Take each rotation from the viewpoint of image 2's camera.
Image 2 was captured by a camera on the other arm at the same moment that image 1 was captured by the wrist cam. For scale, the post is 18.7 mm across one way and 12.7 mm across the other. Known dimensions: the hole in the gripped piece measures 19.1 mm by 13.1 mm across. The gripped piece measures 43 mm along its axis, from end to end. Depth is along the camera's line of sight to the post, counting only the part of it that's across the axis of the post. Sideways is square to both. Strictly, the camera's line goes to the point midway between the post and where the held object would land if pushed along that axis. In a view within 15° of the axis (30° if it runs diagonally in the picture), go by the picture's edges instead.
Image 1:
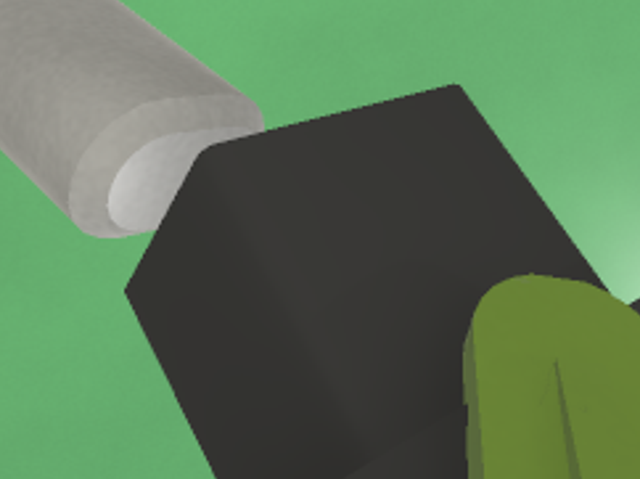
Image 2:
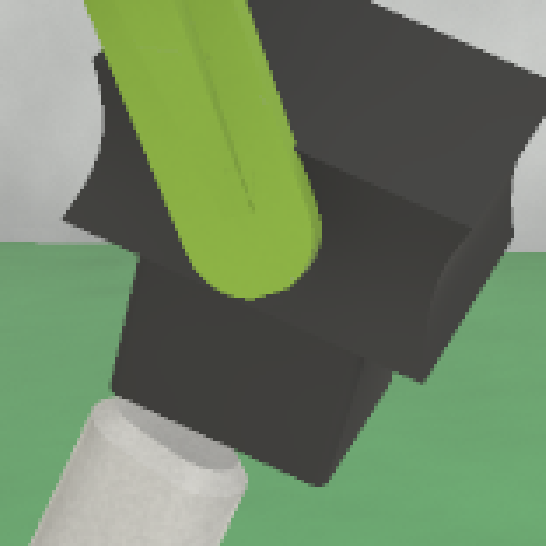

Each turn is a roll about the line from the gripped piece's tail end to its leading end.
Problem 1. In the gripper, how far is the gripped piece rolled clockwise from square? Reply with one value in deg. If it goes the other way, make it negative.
1
